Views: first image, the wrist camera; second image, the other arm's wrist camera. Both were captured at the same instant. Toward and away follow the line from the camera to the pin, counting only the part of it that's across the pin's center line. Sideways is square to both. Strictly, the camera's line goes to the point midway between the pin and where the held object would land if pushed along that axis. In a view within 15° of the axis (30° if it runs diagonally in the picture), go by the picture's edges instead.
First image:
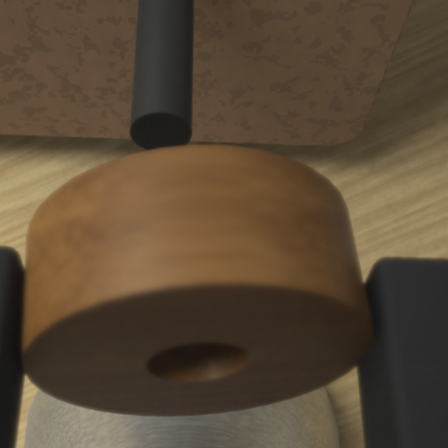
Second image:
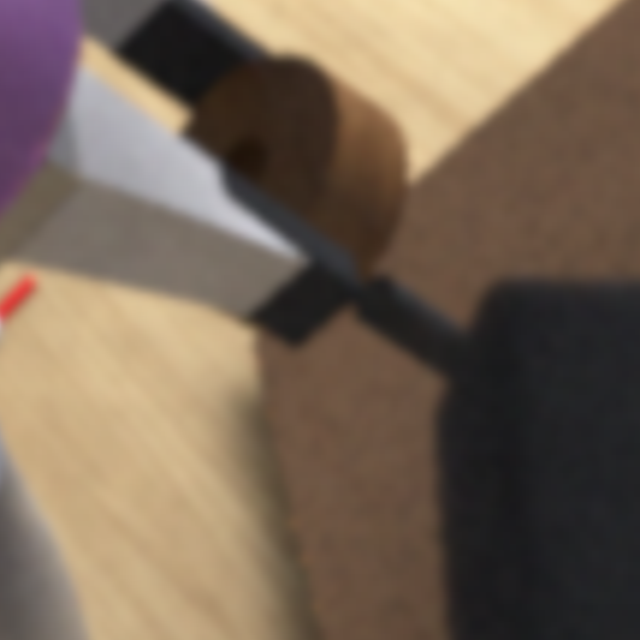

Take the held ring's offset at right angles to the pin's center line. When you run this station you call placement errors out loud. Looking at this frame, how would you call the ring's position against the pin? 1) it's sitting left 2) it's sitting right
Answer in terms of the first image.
2
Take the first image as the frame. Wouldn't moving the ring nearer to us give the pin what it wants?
No
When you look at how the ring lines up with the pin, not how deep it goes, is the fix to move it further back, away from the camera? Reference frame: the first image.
Yes
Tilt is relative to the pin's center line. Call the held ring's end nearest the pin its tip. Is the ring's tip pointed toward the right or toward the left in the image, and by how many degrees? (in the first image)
Toward the left, 5.2°
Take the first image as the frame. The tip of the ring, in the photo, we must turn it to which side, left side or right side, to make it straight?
right
